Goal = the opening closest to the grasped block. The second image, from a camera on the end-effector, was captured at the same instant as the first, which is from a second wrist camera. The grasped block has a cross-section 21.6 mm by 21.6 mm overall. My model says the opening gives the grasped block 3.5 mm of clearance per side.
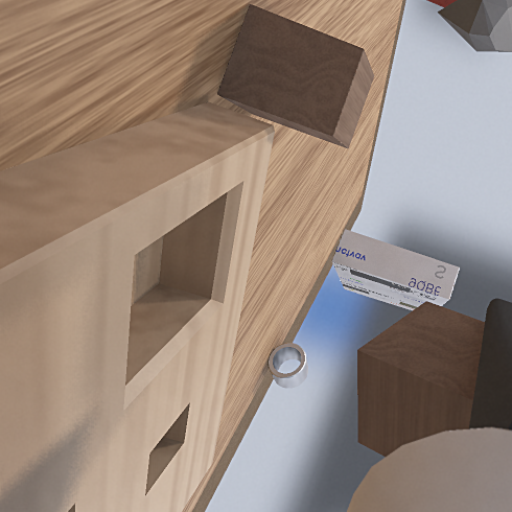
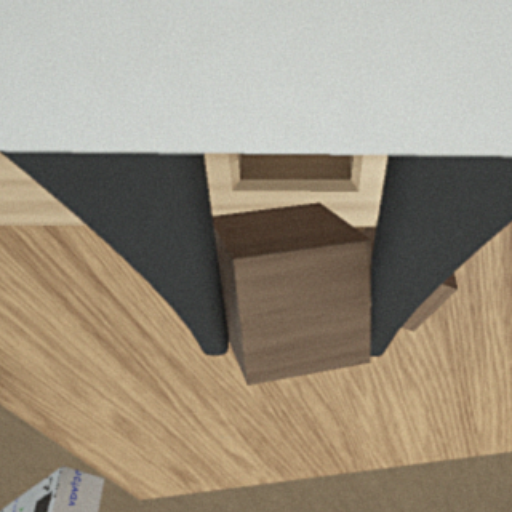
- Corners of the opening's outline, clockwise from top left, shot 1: (142, 259), (237, 192), (219, 301), (132, 393)
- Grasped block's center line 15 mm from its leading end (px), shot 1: (455, 394)
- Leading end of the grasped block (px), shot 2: (269, 264)
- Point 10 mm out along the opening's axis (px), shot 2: (295, 162)

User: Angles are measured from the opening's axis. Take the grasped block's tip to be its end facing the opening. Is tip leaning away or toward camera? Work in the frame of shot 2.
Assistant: away

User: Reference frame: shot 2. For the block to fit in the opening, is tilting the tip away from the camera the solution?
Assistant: No

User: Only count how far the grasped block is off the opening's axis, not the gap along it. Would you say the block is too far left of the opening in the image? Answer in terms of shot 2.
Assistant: Yes
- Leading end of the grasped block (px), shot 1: (393, 367)
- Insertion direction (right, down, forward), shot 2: [0.00, -0.84, 0.54]
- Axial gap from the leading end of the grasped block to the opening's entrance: 41.6 mm
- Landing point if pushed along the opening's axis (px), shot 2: (273, 134)
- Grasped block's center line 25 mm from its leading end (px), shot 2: (305, 312)
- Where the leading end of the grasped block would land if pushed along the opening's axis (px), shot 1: (186, 306)
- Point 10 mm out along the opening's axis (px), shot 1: (242, 301)
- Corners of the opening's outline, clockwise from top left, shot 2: (229, 74), (362, 75), (351, 185), (239, 185)
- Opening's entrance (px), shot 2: (295, 134)

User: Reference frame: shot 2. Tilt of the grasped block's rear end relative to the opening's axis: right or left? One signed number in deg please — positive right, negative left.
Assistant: 15

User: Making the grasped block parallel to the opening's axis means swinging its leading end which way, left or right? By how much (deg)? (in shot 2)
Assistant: Right, 15°
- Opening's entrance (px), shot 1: (189, 285)

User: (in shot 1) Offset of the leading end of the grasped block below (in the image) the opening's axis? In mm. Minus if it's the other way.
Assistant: 3.9

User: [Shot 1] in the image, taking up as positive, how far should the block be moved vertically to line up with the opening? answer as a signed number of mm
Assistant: +3.9 mm

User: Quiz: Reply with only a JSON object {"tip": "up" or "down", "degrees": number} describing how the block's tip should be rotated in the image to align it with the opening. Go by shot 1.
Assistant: {"tip": "down", "degrees": 6}

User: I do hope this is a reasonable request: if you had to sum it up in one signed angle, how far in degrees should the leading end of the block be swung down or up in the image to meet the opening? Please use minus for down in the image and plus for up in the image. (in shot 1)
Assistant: -6°
